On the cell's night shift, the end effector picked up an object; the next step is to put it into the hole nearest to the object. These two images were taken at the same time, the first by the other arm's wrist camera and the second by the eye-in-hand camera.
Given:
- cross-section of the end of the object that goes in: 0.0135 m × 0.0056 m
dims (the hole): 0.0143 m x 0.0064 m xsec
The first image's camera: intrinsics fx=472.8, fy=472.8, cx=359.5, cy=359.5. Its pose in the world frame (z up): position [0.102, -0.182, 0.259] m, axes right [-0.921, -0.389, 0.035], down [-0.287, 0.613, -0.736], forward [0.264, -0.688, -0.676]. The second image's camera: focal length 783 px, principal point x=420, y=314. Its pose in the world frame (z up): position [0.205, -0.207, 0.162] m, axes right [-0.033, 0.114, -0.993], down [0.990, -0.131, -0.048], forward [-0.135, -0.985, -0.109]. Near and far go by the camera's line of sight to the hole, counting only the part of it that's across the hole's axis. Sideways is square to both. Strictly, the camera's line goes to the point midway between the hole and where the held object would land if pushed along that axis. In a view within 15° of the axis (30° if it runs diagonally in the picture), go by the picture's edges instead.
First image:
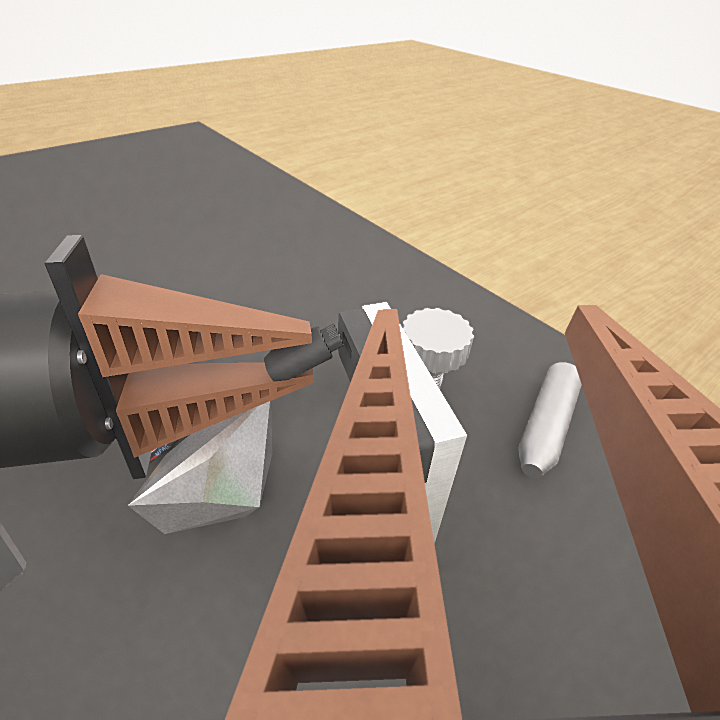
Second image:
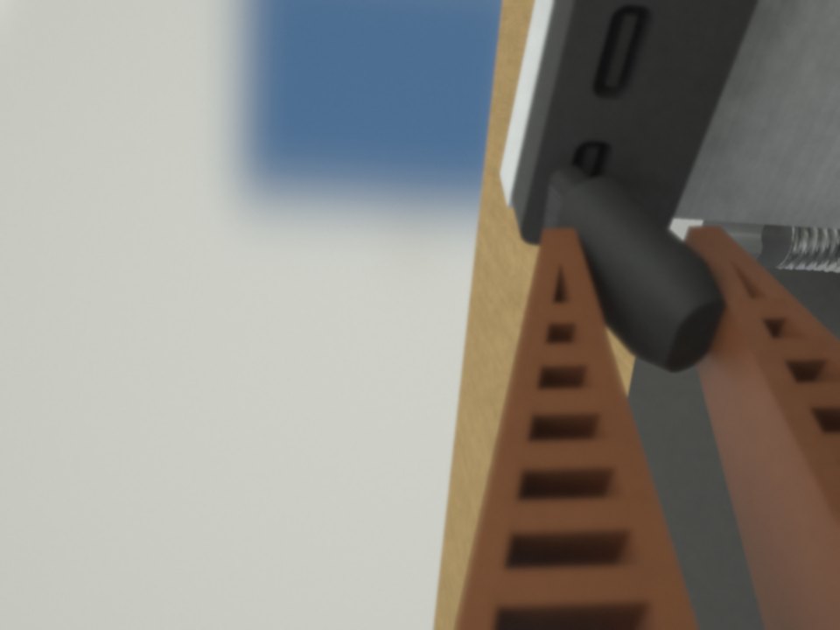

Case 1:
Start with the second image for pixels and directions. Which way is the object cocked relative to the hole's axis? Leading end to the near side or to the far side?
near side
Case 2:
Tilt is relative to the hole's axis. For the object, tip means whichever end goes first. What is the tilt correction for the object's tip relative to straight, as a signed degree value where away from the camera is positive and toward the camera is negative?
+11°
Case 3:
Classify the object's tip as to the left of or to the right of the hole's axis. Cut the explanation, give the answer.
left
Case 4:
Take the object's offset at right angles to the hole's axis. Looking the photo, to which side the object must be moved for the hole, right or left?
Right
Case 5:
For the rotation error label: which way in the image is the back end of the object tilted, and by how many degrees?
Right, 19°
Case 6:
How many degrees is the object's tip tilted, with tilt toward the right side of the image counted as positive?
-19°
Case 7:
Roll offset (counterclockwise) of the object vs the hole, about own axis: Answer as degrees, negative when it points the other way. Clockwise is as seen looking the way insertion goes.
6
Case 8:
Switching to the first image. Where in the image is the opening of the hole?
x=346, y=344
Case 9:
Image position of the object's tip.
x=338, y=334
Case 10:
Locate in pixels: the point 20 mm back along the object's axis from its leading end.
x=298, y=354
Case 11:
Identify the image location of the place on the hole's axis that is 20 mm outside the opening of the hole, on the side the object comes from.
x=302, y=352
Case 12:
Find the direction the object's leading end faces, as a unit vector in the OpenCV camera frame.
[0.89, -0.45, -0.01]
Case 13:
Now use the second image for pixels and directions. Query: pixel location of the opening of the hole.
x=586, y=179
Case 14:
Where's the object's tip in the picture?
x=559, y=201
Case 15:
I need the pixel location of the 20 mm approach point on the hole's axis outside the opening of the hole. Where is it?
x=614, y=253
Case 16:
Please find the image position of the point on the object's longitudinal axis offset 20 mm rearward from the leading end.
x=632, y=274
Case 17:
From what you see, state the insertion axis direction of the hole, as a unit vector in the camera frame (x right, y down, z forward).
[-0.05, -0.67, 0.74]
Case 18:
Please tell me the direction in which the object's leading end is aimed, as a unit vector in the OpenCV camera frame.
[-0.42, -0.63, 0.66]
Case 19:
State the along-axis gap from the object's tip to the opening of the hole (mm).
2.8
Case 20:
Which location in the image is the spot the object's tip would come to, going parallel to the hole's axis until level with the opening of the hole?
x=556, y=192
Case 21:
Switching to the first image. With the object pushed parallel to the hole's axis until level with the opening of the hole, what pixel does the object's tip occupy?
x=345, y=333
